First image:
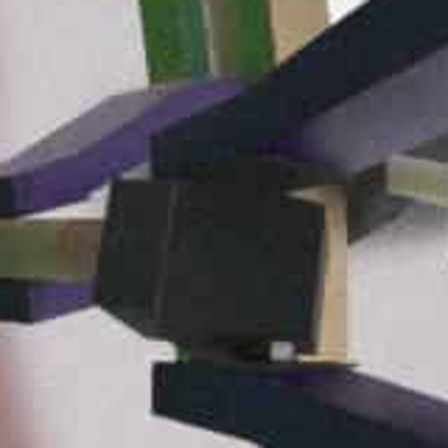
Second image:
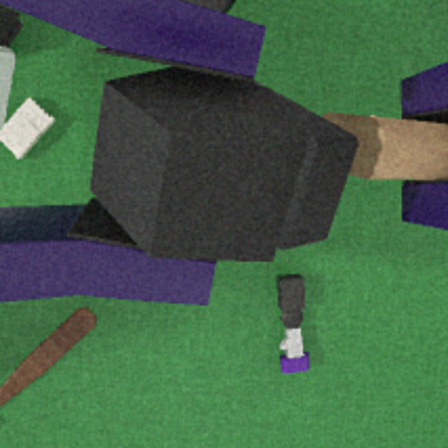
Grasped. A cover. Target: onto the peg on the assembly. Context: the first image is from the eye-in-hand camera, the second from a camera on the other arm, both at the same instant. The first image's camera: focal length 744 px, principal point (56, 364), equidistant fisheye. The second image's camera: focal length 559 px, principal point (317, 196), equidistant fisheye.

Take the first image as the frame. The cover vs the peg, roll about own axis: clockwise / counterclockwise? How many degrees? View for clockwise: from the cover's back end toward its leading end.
Clockwise, 19 deg
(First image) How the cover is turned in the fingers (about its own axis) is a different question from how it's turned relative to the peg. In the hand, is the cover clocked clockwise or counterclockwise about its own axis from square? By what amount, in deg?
Clockwise, 10 deg
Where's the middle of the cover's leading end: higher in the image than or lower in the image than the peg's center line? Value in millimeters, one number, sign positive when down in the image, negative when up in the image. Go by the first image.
3
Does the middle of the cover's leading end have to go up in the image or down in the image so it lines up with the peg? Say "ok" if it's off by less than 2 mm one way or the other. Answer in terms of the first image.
Up
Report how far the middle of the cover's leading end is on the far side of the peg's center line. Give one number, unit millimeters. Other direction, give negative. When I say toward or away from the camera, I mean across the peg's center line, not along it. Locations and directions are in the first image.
-5
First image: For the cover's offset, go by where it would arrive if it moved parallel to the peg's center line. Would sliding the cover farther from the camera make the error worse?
No
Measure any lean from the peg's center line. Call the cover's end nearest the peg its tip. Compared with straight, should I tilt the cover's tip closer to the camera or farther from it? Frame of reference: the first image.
Farther from the camera.
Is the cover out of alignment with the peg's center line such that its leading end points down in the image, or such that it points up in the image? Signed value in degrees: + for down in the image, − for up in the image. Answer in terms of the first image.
-2
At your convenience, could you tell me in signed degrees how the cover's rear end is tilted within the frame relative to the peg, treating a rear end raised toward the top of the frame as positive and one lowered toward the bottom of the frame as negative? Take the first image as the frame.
-2°
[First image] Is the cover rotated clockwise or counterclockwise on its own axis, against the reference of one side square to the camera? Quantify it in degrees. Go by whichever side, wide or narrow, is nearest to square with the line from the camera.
Clockwise, 14 deg
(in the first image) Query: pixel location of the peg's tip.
(98, 248)
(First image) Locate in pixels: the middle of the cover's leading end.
(131, 266)
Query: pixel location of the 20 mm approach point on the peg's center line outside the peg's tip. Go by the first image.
(190, 251)
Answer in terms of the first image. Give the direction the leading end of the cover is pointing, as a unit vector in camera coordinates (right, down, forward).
[-0.91, -0.13, 0.39]
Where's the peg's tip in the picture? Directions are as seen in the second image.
(345, 143)
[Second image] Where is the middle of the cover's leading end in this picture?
(280, 152)
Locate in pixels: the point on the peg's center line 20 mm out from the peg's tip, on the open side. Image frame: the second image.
(250, 138)
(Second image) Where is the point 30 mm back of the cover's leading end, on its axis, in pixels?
(141, 163)
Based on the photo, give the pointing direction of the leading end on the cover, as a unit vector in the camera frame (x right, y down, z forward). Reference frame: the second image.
[0.68, -0.11, 0.73]
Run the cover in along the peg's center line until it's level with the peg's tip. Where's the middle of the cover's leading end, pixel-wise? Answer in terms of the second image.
(330, 154)
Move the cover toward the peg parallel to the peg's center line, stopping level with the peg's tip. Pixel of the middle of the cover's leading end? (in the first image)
(81, 264)
